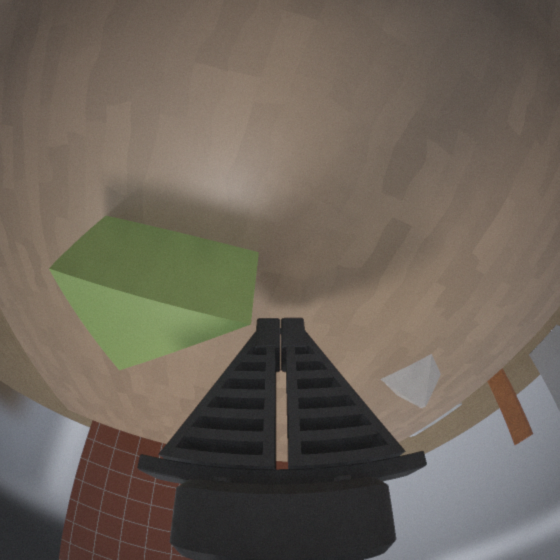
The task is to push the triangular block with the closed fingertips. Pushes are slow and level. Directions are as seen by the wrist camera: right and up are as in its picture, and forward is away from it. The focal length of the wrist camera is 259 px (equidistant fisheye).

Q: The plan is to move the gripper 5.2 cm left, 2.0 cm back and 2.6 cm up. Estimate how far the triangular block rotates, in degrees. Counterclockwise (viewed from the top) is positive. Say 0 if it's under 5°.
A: 41
